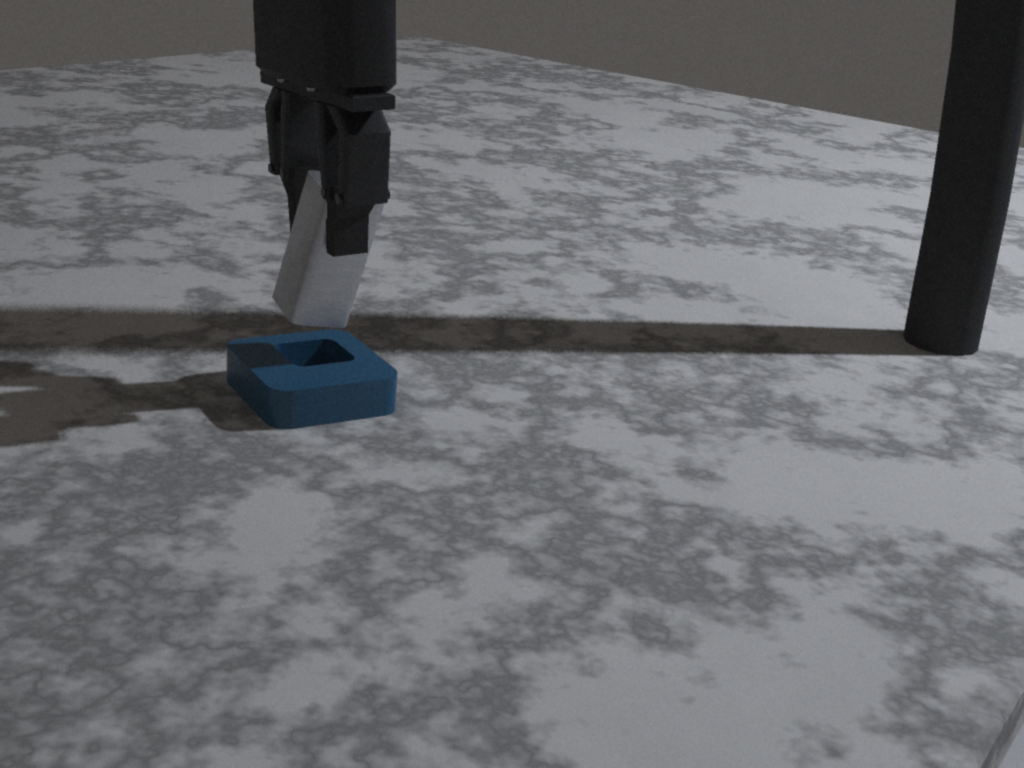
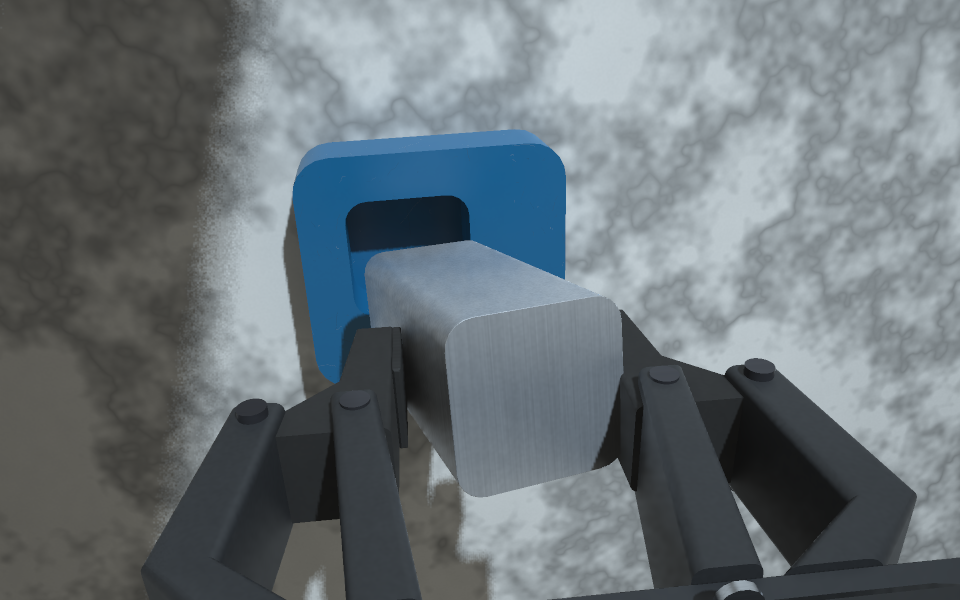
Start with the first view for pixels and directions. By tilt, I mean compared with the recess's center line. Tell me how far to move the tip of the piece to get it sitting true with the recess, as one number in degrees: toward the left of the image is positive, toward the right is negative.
-13°

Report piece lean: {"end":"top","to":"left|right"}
{"end":"top","to":"right"}

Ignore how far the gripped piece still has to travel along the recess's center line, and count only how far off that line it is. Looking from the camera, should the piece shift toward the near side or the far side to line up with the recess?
Far side

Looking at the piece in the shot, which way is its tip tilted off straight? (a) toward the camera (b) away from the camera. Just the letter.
b

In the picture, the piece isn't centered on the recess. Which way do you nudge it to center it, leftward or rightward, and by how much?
Rightward, 3.2 mm
